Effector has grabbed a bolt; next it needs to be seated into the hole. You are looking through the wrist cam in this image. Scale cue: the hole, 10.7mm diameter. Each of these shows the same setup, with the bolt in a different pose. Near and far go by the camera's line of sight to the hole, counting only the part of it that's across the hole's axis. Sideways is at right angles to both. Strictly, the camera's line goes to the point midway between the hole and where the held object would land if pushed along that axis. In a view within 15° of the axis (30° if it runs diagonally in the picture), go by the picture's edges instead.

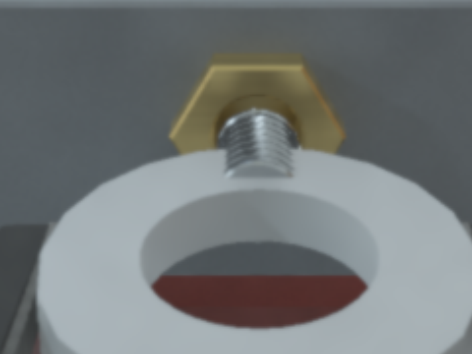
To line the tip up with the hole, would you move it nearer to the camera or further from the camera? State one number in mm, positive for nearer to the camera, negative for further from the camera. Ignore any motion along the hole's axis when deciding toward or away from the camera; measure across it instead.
0

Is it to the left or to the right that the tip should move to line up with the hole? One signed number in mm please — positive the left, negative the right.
0

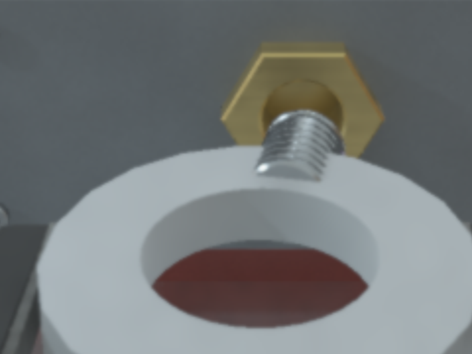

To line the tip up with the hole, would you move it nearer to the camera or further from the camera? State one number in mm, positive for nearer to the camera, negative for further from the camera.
-2

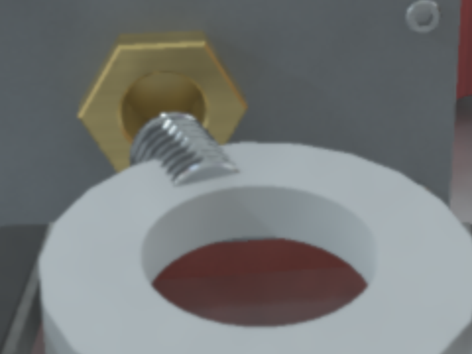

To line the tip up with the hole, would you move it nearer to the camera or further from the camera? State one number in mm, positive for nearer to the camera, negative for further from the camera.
0

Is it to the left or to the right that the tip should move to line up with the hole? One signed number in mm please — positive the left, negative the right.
0

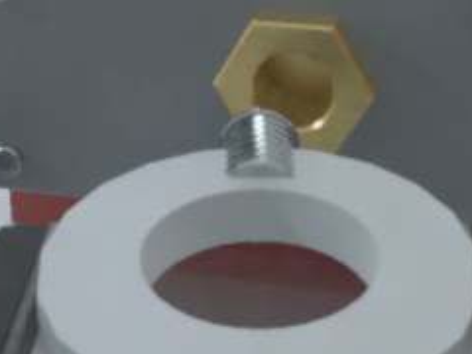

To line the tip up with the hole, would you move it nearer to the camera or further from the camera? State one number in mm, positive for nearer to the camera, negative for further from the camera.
2

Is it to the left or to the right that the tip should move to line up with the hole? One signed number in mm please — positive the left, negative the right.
-1

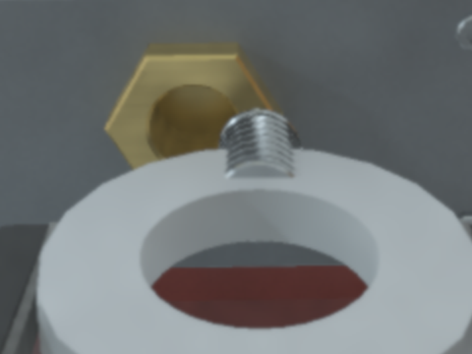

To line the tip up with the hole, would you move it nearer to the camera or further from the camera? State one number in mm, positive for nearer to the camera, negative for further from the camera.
1

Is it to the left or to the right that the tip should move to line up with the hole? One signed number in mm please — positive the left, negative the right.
8

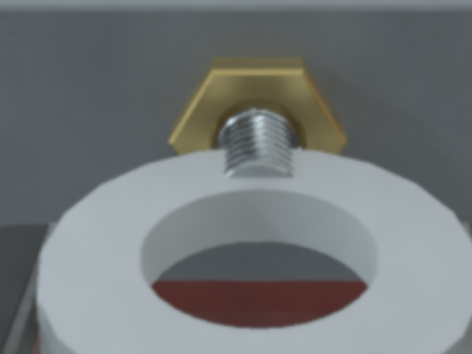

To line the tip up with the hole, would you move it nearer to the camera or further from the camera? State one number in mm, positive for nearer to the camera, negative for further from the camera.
0

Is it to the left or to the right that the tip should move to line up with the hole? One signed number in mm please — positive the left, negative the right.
0

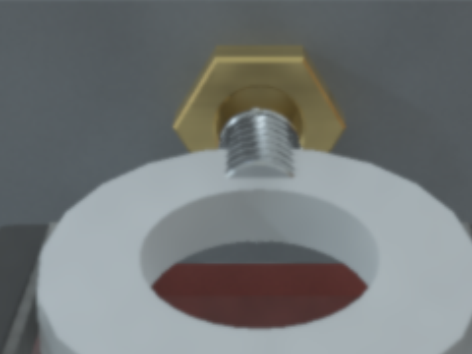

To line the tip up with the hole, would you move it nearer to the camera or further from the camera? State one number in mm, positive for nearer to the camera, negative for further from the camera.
0

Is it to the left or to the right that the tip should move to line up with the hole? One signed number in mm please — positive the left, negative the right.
0

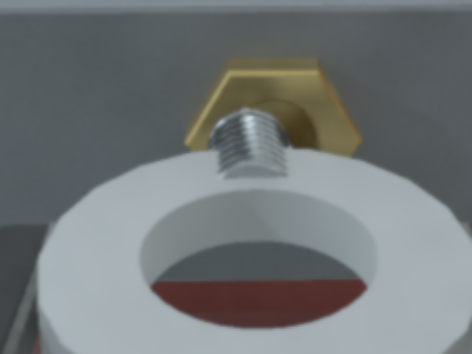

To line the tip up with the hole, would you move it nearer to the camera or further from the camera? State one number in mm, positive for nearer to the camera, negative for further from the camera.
-1

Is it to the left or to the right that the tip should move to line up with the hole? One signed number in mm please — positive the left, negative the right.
-3
